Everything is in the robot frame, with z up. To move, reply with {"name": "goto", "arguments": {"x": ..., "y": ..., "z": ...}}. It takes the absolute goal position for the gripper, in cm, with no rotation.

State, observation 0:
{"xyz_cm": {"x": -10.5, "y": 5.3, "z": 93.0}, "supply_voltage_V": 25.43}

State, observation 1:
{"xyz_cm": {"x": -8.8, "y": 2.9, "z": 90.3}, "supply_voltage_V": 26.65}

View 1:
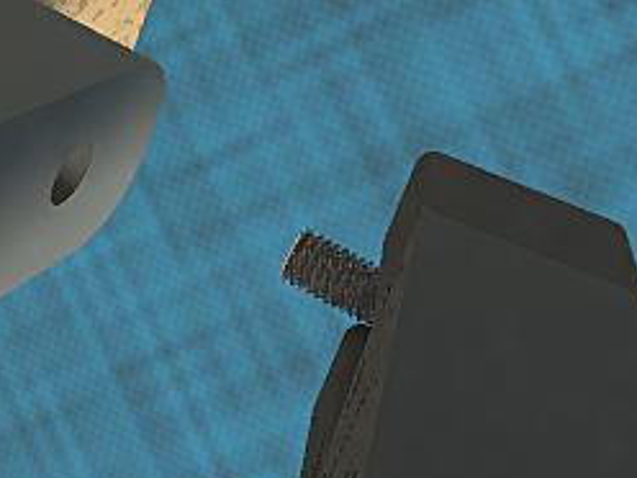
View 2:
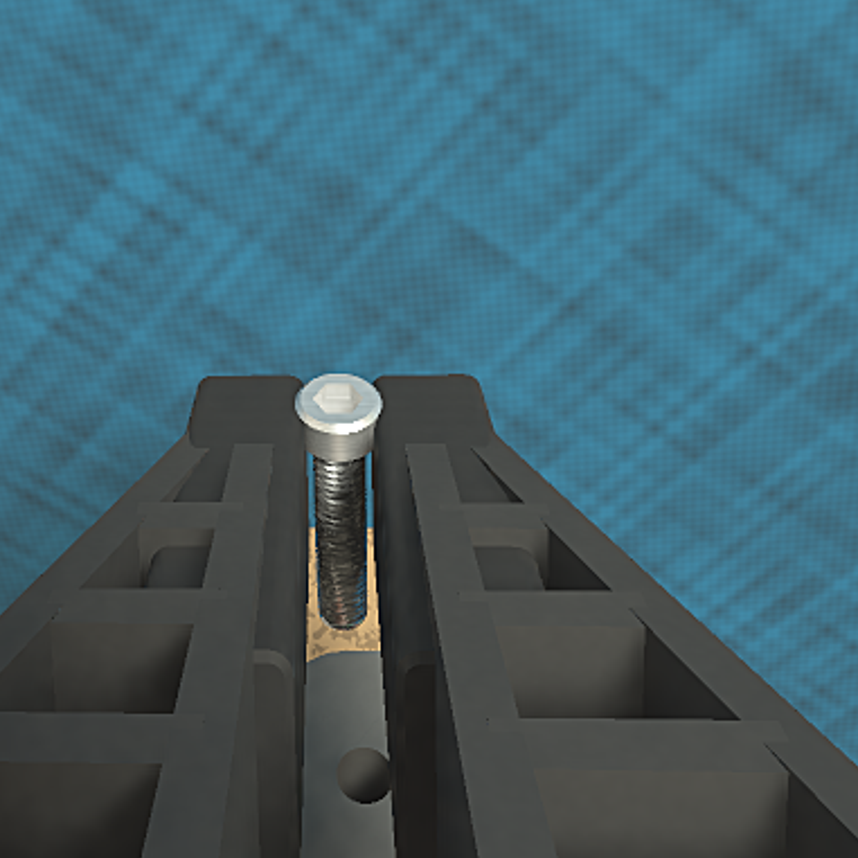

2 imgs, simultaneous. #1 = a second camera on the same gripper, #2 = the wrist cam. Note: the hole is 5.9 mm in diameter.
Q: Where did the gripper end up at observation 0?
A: {"x": -10.5, "y": 5.3, "z": 93.0}

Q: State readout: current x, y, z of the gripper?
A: {"x": -8.8, "y": 2.9, "z": 90.3}
